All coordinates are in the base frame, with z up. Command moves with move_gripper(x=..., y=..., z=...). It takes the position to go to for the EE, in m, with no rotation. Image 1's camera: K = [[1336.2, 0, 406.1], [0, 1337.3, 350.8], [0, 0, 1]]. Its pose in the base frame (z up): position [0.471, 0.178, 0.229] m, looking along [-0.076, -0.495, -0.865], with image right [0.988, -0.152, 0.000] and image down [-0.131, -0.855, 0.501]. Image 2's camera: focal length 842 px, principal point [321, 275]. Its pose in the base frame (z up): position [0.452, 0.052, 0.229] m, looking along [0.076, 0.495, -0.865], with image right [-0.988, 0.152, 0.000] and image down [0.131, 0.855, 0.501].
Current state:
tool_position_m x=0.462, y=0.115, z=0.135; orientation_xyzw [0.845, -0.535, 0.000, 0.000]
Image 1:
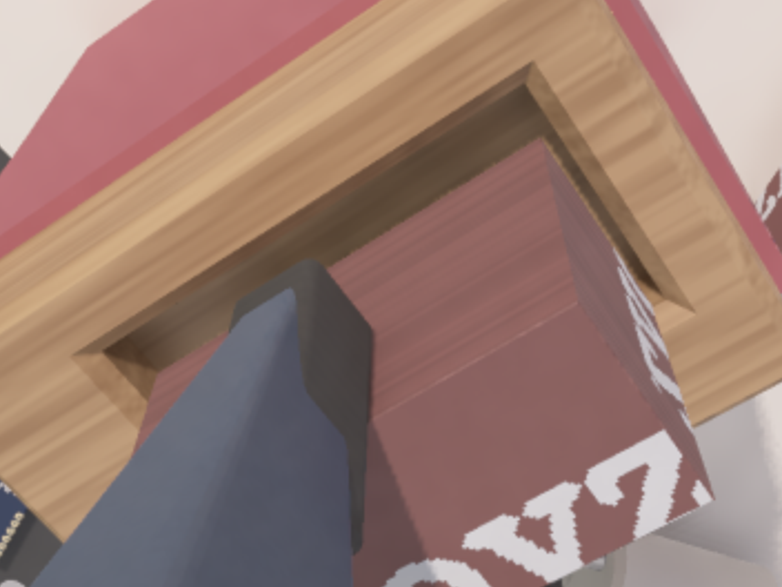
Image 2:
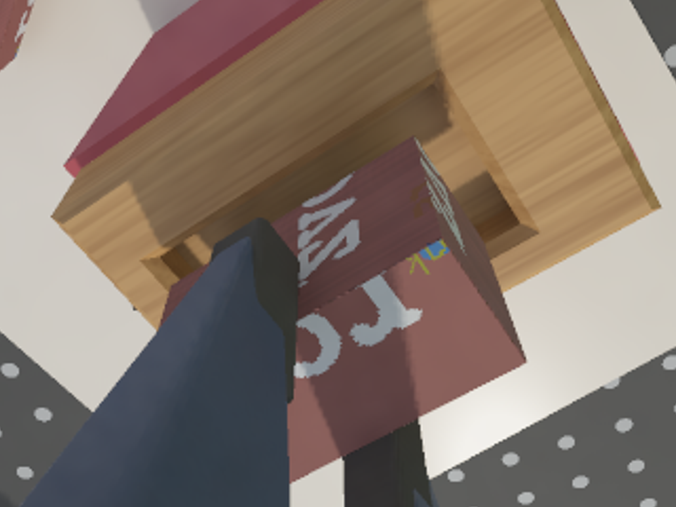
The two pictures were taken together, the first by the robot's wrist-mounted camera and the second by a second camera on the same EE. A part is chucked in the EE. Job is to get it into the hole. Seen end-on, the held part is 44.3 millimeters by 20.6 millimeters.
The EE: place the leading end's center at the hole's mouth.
move_gripper(x=0.460, y=0.114, z=0.132)
